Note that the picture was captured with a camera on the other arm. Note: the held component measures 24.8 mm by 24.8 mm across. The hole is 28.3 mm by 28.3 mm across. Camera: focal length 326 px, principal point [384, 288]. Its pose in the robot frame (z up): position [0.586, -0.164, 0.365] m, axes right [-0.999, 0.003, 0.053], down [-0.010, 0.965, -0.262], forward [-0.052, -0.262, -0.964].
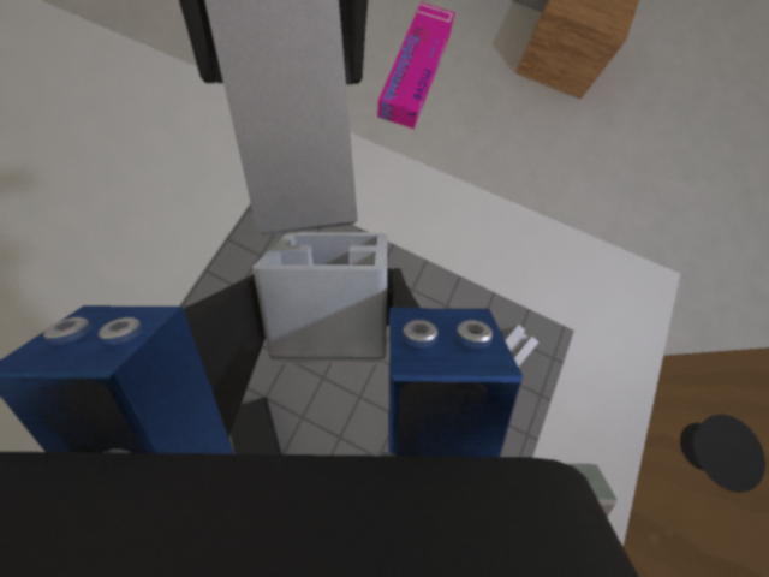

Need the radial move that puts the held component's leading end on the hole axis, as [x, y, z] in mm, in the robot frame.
[-5.7, -1.1, -1.1]
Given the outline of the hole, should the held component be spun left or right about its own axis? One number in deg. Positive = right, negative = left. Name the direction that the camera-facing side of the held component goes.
-17
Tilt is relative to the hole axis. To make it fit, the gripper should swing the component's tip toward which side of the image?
Left
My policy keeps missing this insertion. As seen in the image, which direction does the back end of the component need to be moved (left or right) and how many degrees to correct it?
Right, 3 degrees
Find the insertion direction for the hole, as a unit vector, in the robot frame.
[-0.03, 0.76, -0.65]
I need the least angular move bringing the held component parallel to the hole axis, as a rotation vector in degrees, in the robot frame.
[0, -2, -2]
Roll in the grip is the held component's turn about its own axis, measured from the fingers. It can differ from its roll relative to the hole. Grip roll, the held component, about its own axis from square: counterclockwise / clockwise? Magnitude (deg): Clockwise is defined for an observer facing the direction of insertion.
Clockwise, 7°
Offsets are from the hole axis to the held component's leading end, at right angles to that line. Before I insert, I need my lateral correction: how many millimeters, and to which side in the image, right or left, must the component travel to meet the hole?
5.9 mm, right
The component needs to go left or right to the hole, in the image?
Right
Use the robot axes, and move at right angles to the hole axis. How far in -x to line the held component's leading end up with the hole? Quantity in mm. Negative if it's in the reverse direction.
5.7
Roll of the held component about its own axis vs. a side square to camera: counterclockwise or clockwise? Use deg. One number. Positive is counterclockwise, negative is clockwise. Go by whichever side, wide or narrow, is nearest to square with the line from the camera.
2
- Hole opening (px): [329, 248]
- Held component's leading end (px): [306, 220]
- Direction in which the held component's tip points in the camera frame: [0.05, 0.90, 0.43]
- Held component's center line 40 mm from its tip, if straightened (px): [289, 48]
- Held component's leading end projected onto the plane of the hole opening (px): [309, 250]
